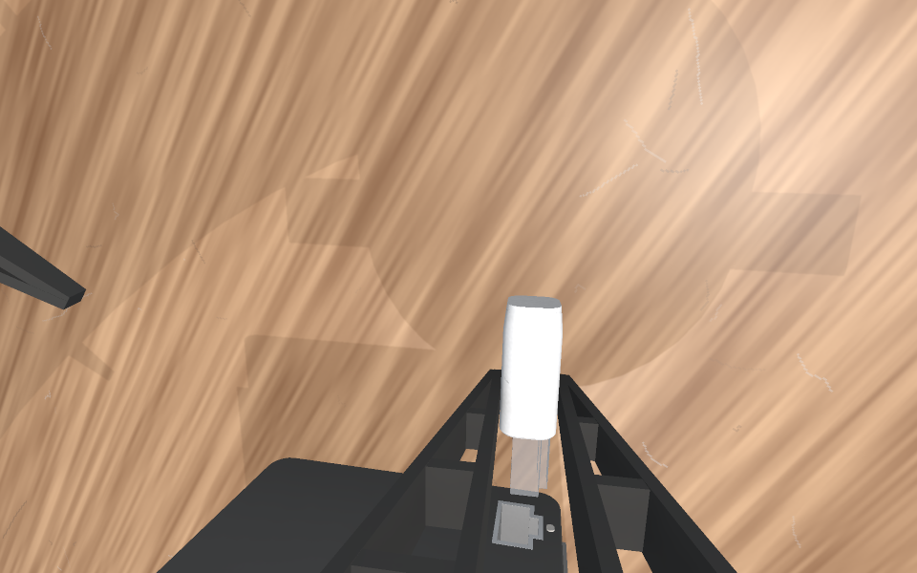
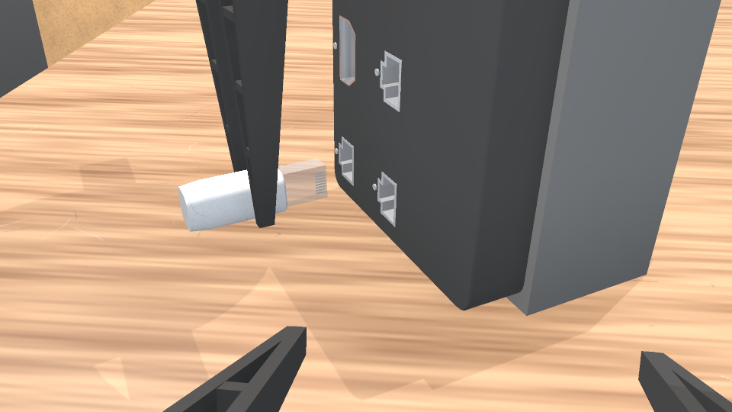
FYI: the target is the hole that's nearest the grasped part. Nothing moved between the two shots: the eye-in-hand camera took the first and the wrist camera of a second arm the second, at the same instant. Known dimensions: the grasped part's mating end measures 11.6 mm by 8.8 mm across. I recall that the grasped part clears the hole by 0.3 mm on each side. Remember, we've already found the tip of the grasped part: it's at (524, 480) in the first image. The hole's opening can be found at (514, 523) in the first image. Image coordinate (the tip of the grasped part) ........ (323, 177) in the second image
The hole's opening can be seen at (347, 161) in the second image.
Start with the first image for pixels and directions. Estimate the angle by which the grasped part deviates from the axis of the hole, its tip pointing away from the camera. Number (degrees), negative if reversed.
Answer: -1

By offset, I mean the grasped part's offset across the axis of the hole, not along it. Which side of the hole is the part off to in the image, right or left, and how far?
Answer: Right, 1.8 mm

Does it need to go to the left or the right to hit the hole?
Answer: left

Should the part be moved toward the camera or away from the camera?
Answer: toward the camera

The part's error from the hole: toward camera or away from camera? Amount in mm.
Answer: Away from camera, 5.0 mm.

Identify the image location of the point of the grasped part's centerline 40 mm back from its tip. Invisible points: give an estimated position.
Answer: (532, 325)

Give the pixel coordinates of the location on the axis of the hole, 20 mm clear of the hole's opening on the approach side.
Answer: (518, 448)

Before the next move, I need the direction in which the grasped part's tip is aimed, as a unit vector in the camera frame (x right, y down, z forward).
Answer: [-0.02, 0.98, 0.18]

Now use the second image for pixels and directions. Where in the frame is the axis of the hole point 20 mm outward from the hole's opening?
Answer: (290, 172)

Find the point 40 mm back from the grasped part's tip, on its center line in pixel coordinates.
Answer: (202, 205)

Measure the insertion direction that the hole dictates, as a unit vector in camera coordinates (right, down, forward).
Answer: [0.90, -0.21, 0.39]

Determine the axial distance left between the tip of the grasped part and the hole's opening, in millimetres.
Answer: 8.2 mm

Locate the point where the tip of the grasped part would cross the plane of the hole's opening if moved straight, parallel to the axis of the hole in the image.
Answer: (345, 172)

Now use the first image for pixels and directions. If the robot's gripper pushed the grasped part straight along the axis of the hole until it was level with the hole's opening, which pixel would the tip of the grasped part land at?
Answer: (522, 509)
